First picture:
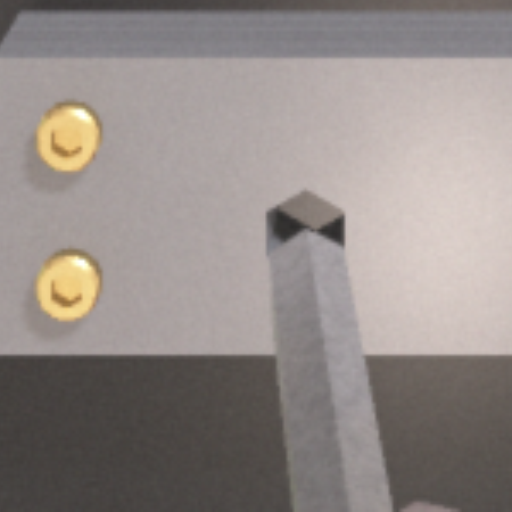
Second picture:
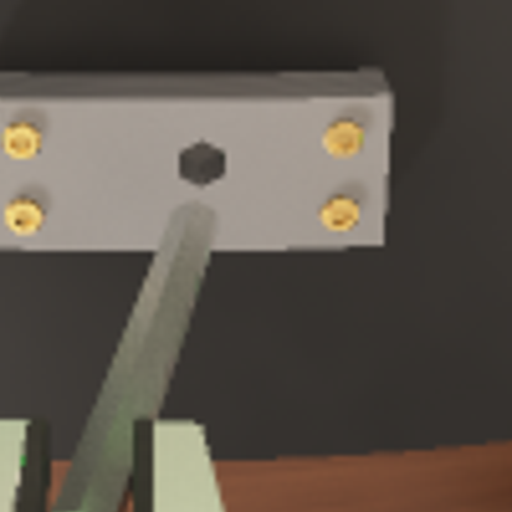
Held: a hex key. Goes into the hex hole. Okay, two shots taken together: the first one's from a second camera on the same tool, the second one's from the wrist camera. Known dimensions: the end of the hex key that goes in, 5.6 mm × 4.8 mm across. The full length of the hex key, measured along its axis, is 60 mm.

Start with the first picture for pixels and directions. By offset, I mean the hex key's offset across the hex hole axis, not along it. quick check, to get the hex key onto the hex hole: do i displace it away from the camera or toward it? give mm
away from the camera, 3 mm
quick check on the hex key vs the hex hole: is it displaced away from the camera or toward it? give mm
toward the camera, 3 mm
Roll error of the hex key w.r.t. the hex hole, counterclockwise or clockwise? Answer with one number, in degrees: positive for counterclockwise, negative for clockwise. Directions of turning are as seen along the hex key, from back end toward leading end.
0
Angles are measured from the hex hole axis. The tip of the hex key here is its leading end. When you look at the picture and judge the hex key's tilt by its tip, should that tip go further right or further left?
The tip should go further right.
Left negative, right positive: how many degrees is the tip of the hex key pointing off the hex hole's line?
-11°
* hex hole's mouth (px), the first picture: (305, 234)
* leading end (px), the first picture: (305, 268)
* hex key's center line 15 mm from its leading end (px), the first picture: (326, 407)
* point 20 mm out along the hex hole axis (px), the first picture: (269, 407)
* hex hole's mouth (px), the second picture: (202, 164)
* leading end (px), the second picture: (195, 219)
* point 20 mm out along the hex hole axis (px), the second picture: (208, 249)
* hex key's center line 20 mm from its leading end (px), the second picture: (162, 313)
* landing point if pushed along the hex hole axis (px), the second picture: (193, 182)
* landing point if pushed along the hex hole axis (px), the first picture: (320, 199)
